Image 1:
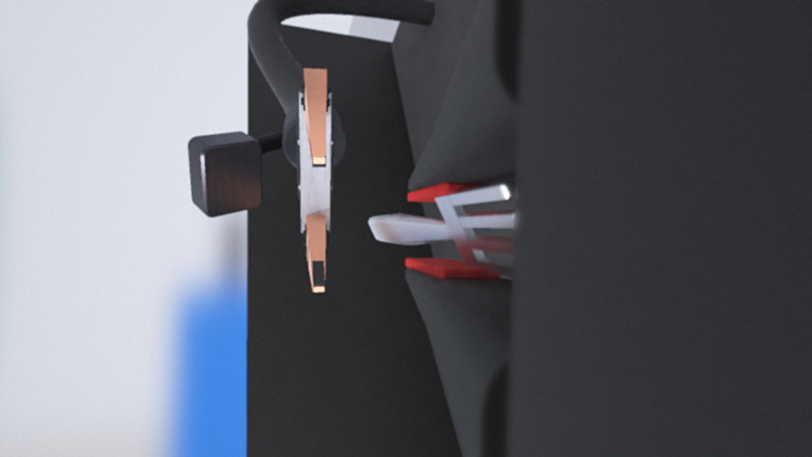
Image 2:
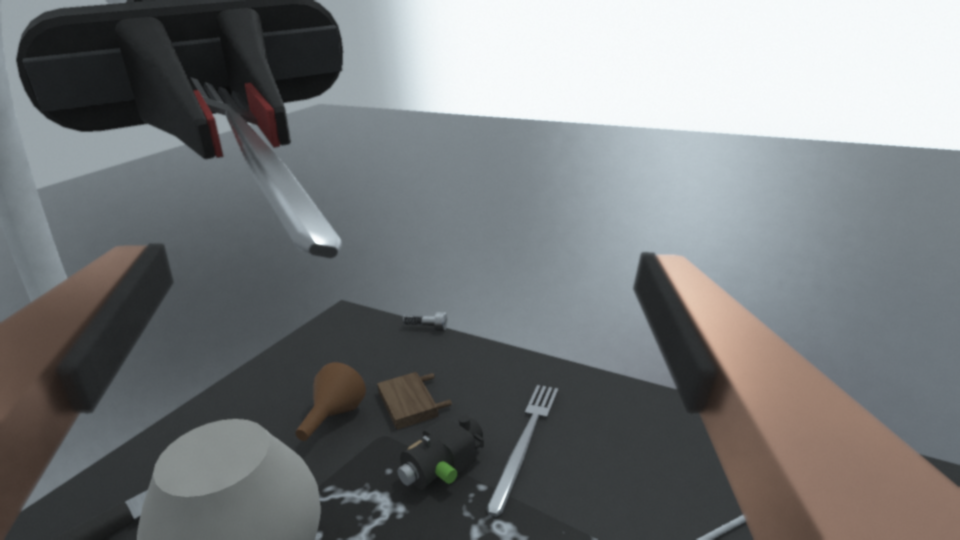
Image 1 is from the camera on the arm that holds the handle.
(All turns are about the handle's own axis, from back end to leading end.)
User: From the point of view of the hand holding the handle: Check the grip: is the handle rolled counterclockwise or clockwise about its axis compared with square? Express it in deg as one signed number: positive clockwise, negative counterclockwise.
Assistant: -28

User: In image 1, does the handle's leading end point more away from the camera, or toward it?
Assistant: Away

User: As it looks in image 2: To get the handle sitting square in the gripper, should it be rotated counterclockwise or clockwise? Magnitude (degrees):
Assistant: Counterclockwise, 28°
